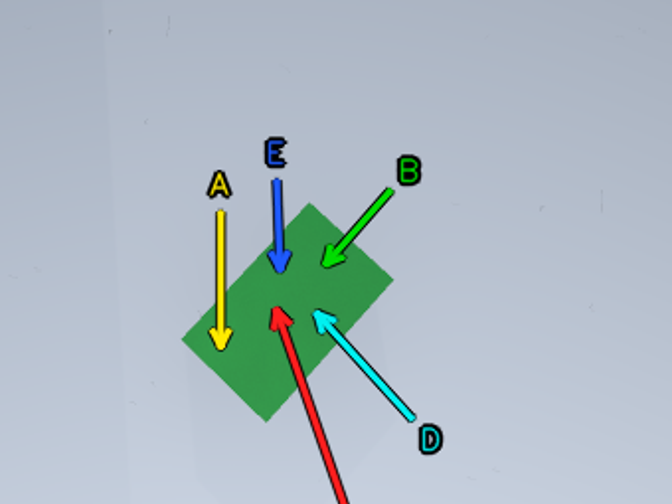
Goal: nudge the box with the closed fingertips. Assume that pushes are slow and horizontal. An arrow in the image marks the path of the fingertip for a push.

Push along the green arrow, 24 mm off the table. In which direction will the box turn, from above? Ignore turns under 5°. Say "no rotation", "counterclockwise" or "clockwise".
no rotation
